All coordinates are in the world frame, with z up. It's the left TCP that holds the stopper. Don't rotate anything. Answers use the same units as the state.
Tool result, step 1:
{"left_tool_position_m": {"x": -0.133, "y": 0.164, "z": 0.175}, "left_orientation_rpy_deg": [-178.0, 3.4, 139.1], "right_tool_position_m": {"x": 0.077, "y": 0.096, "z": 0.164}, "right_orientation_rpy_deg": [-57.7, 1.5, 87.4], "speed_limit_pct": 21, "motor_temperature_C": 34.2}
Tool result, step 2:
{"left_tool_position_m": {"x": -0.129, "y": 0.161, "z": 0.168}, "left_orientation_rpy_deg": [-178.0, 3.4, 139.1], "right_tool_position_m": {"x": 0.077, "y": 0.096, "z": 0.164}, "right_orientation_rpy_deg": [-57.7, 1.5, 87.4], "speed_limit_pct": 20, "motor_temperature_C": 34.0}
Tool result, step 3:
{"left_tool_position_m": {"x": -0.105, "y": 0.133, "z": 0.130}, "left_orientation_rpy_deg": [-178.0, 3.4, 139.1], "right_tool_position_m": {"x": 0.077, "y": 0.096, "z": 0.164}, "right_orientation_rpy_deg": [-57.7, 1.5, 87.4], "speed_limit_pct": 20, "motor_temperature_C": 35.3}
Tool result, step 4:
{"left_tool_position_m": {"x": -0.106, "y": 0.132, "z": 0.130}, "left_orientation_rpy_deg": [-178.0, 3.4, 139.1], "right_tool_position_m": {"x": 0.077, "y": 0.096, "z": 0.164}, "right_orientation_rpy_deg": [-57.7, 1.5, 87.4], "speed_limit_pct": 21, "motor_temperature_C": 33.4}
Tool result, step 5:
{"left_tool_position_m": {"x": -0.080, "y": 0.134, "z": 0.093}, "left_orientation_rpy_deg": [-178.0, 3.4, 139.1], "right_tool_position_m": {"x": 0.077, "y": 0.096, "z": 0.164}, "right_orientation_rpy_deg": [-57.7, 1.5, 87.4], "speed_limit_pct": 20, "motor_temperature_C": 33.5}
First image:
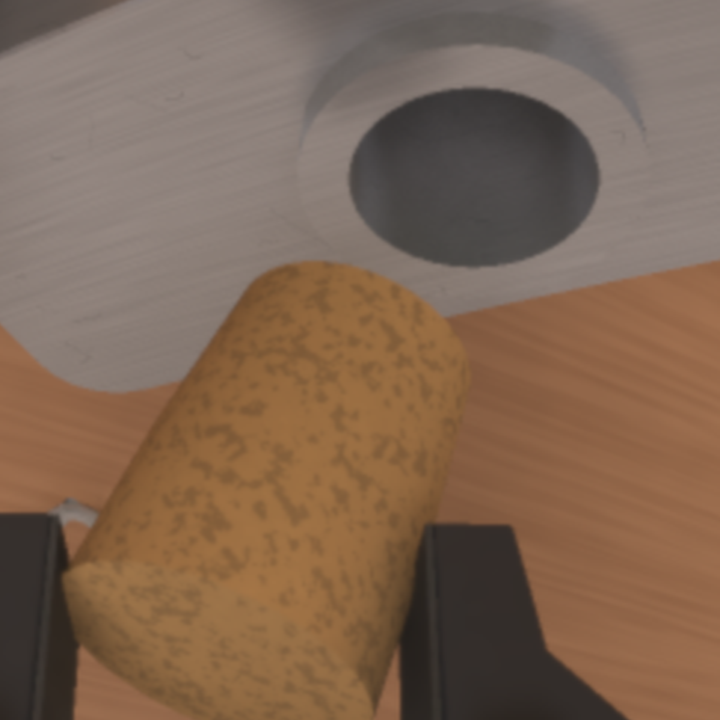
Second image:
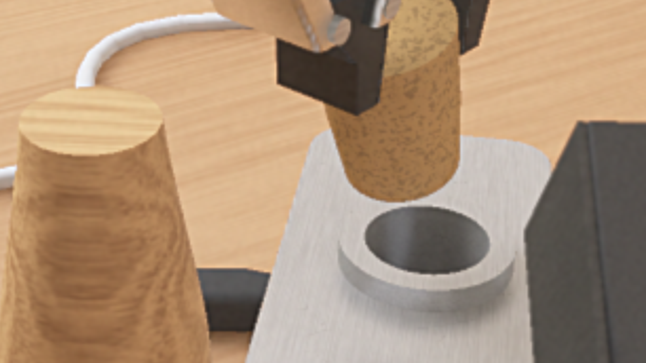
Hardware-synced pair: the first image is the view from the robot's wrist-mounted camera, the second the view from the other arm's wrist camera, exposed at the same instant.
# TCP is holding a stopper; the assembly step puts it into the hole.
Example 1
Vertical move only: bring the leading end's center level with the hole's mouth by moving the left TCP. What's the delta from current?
{"x": 0.000, "y": 0.000, "z": -0.025}
